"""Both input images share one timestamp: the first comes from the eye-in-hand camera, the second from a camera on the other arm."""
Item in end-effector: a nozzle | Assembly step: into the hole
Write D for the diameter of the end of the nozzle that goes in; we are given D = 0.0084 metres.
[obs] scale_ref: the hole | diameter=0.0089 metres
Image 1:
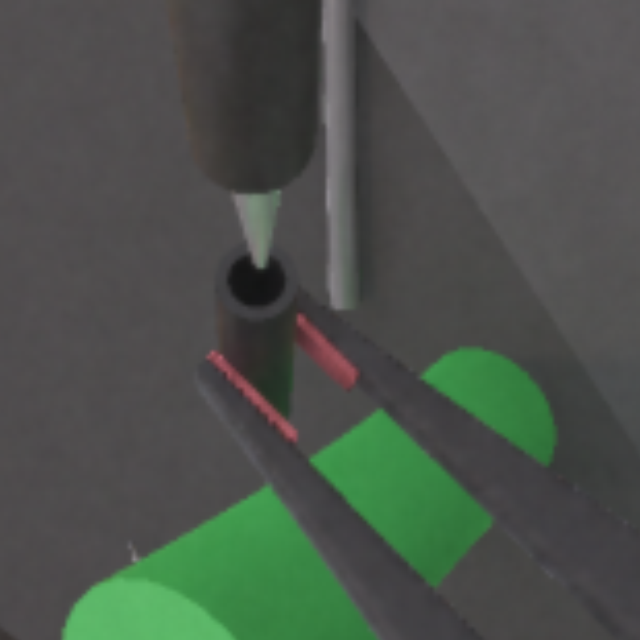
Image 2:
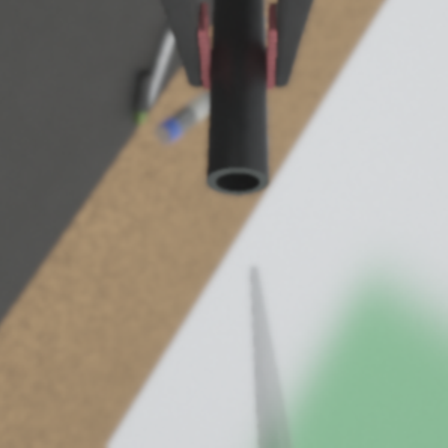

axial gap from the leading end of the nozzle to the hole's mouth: 0.018 m
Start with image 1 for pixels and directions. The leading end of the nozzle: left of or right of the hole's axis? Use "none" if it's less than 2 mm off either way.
none
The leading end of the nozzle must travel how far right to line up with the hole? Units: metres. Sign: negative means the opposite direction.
-0.001
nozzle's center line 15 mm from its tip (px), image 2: [264, 356]
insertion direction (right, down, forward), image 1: [-0.01, 0.54, 0.84]
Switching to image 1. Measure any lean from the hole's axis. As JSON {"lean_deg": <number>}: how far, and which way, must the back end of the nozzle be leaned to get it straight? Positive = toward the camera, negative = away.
{"lean_deg": -7}
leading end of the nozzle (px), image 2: [253, 267]
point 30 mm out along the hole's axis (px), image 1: [257, 195]
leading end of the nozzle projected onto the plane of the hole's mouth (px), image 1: [260, 309]
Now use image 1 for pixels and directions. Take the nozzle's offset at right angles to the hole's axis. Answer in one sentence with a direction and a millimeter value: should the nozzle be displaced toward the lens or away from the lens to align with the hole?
It should be displaced 5 mm away from the lens.
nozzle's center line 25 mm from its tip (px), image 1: [257, 209]
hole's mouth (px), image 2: [237, 182]
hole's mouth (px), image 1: [256, 279]
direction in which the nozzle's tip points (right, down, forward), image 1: [0.02, 0.43, 0.90]
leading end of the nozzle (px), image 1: [260, 262]
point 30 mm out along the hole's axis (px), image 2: [236, 343]
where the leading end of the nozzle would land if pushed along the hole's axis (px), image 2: [253, 174]
